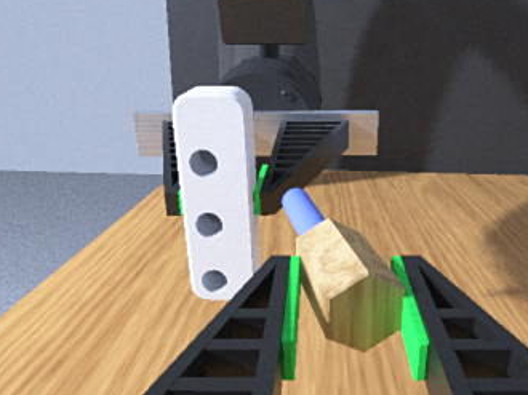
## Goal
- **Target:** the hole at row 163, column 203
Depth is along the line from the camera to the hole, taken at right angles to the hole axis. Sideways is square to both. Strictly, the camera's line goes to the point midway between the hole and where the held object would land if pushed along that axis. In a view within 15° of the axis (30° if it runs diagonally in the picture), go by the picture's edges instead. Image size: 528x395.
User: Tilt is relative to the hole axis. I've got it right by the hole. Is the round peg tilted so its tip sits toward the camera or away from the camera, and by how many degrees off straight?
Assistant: Tip away from the camera, 6°
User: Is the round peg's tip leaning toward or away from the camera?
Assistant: It's leaning away from the camera.
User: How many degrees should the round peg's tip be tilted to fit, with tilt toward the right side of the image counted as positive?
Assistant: 12°
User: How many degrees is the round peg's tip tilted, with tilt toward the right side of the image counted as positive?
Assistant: -12°
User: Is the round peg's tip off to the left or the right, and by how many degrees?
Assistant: The left, 12°
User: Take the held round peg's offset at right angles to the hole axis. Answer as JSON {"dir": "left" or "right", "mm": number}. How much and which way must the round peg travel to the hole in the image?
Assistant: {"dir": "left", "mm": 32.2}
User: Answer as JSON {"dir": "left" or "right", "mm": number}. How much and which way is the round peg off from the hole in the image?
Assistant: {"dir": "right", "mm": 32.2}
